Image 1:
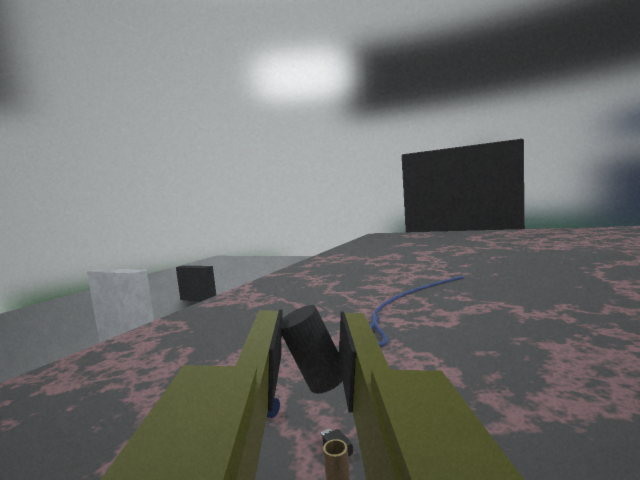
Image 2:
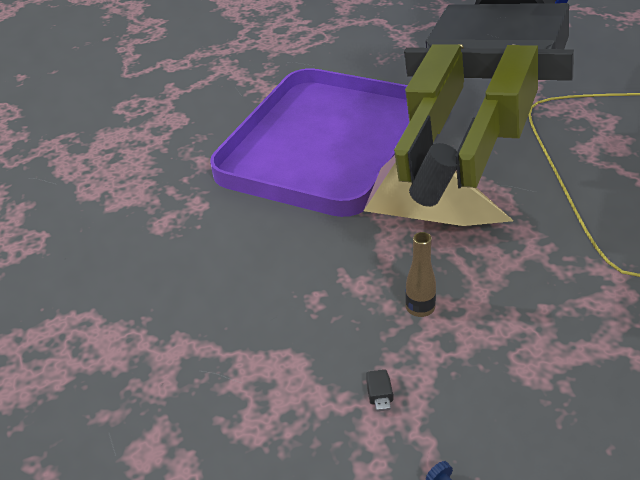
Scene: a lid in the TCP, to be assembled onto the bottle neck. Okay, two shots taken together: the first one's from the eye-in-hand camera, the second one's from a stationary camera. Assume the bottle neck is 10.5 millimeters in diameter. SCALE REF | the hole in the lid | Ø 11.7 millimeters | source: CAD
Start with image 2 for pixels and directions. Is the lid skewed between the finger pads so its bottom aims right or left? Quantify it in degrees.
left, 27°
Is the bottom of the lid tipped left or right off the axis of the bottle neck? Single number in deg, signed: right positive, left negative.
-20
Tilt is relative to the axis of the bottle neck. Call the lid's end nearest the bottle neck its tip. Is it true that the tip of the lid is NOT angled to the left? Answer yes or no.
no
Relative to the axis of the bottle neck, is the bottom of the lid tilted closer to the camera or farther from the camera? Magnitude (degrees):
farther, 4°
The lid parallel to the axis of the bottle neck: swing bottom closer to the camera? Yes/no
yes
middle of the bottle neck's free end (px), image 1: (335, 447)
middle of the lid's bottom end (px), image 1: (328, 379)
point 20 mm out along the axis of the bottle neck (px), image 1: (331, 404)
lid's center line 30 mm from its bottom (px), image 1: (297, 317)
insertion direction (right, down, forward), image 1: [0.09, 0.99, 0.13]
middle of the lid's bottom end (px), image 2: (424, 194)
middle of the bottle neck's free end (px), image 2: (422, 237)
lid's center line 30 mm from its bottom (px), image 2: (445, 155)
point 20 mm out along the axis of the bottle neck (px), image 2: (423, 210)
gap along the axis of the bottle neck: 31.5 mm
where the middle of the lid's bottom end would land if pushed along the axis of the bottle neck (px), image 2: (422, 237)
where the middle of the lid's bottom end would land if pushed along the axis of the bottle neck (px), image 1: (334, 447)
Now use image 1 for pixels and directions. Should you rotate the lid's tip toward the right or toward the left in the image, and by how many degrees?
Toward the left, 20°
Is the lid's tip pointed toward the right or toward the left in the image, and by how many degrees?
Toward the right, 20°
